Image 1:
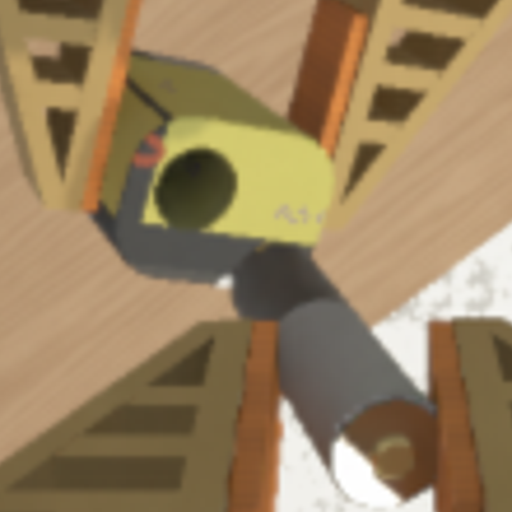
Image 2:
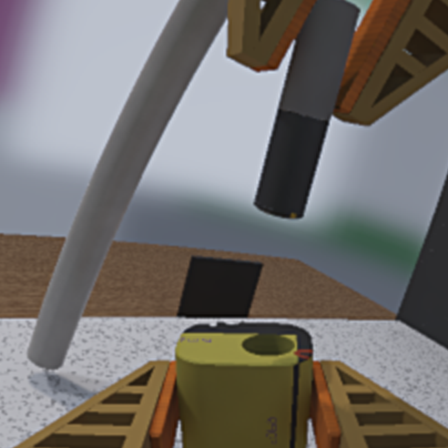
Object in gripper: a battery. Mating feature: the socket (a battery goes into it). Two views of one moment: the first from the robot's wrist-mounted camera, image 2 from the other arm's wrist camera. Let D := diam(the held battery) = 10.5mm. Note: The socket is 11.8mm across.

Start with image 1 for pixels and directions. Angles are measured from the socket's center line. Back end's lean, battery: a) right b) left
b
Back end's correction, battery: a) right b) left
a
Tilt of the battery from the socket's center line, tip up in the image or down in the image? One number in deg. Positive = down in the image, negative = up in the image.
8
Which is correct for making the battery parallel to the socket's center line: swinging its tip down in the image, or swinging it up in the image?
up
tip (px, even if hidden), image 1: (274, 285)
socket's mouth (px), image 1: (196, 189)
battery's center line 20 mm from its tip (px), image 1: (318, 349)
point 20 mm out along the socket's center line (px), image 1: (256, 248)
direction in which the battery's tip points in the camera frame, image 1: [-0.28, -0.31, 0.91]
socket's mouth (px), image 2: (268, 344)
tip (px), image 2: (278, 211)
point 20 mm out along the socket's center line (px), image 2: (269, 256)
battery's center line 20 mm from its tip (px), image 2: (303, 116)
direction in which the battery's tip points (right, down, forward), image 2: [-0.23, 0.84, 0.49]
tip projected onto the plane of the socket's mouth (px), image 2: (275, 343)
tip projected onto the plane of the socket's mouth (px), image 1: (183, 194)
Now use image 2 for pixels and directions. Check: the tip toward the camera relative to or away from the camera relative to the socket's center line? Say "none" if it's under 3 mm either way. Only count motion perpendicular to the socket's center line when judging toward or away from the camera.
none
